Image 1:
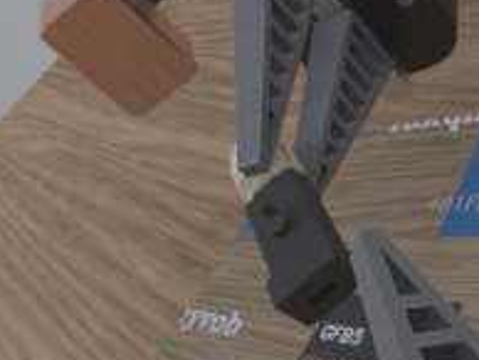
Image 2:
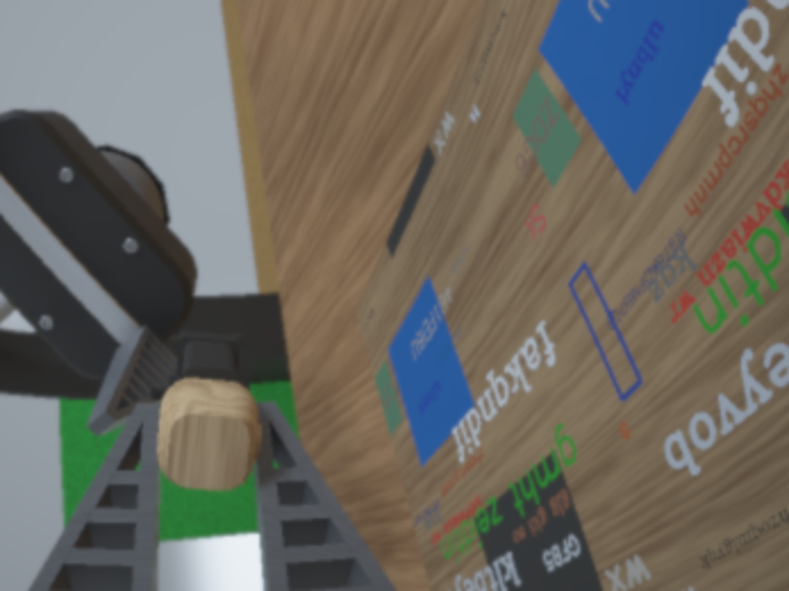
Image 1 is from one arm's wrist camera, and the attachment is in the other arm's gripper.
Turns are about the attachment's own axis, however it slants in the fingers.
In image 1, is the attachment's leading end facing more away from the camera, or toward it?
Toward
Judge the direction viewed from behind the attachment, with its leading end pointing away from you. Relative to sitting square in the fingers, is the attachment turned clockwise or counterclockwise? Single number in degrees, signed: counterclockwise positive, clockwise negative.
-6
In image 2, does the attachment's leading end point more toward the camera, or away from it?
Away
